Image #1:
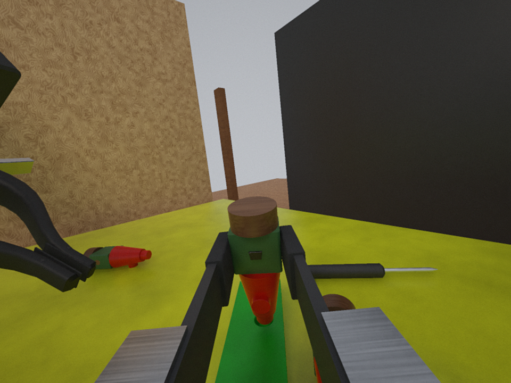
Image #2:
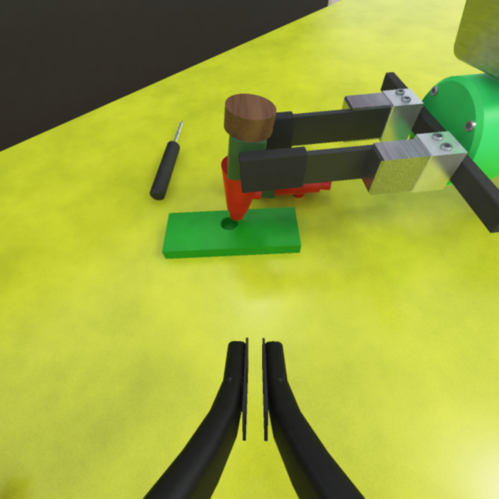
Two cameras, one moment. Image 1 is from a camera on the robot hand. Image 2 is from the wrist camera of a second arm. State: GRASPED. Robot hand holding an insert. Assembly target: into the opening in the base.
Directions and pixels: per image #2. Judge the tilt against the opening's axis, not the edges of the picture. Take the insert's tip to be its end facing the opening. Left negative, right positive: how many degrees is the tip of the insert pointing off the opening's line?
-10°
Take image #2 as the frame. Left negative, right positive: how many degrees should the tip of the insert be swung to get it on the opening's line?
10°
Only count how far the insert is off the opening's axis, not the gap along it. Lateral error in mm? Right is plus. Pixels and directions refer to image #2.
5.5 mm
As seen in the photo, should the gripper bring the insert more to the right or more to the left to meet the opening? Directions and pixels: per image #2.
It should bring it more to the left.
